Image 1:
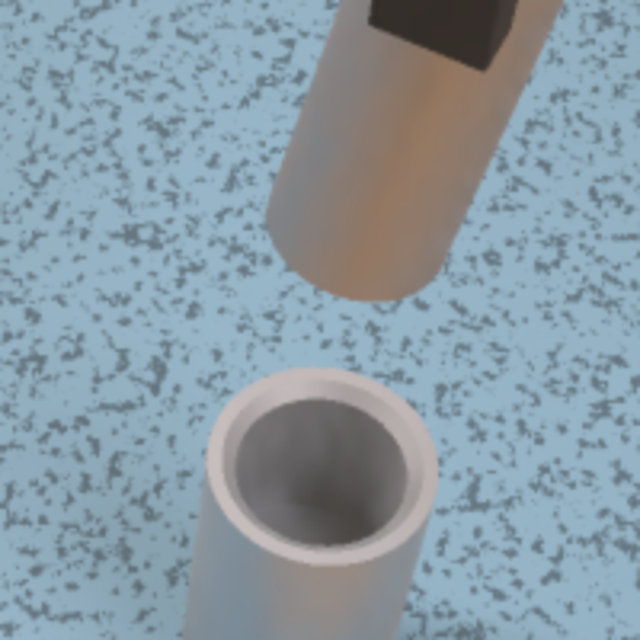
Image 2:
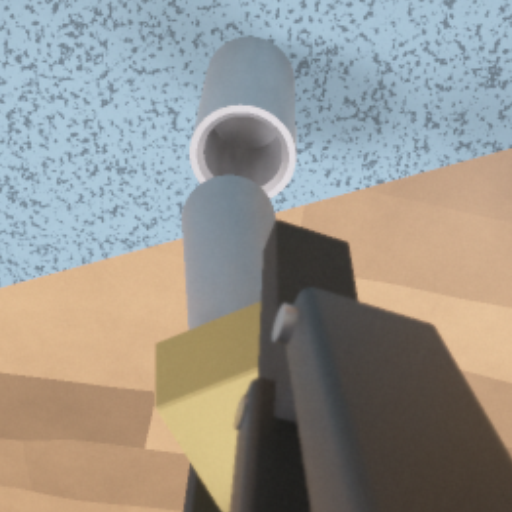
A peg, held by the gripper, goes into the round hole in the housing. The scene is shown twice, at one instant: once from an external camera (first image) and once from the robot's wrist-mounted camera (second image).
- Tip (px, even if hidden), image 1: (352, 238)
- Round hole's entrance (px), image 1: (322, 464)
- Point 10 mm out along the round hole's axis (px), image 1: (330, 426)
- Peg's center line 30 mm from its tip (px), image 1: (417, 80)
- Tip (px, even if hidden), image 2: (227, 216)
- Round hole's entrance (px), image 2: (242, 157)
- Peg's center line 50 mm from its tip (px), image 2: (245, 318)
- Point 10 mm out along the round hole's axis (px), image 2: (241, 171)
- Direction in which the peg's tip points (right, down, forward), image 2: [-0.15, -0.57, 0.81]
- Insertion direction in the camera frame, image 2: [-0.01, -0.64, 0.76]
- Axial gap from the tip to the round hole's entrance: 47 mm
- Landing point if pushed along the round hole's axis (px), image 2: (237, 140)
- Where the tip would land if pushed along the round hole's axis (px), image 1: (315, 429)
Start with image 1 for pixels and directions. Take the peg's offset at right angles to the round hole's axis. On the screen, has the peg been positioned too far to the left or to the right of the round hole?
It has been positioned too far to the left.
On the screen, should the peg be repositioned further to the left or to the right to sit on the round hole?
It should be repositioned further to the right.
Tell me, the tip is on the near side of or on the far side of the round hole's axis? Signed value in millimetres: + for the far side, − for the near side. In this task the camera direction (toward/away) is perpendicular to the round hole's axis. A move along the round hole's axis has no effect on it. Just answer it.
5
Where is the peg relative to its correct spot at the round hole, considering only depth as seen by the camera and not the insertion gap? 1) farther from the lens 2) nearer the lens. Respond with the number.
1
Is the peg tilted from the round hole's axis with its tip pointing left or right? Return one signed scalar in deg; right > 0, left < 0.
-7.5
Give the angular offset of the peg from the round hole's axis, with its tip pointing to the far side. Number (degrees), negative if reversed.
-5.3
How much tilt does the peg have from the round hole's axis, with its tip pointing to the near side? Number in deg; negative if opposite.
5.3
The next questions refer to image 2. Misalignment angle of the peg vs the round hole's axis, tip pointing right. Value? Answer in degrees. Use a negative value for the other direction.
-7.1
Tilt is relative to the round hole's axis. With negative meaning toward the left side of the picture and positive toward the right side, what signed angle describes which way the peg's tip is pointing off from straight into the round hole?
-7.1°
